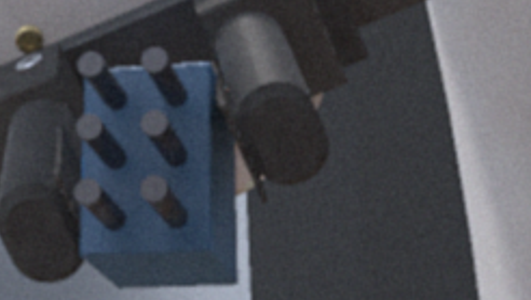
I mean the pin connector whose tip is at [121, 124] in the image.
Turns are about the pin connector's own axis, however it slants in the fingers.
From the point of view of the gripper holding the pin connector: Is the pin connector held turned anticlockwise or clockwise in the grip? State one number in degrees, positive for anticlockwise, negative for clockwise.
20

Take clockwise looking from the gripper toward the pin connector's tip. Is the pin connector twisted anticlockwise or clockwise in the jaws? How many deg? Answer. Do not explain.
anticlockwise, 20°

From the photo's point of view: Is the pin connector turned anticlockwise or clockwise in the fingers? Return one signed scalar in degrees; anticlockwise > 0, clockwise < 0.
-20

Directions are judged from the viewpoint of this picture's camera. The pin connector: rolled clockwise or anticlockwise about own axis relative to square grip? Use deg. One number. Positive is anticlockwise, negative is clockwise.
-20
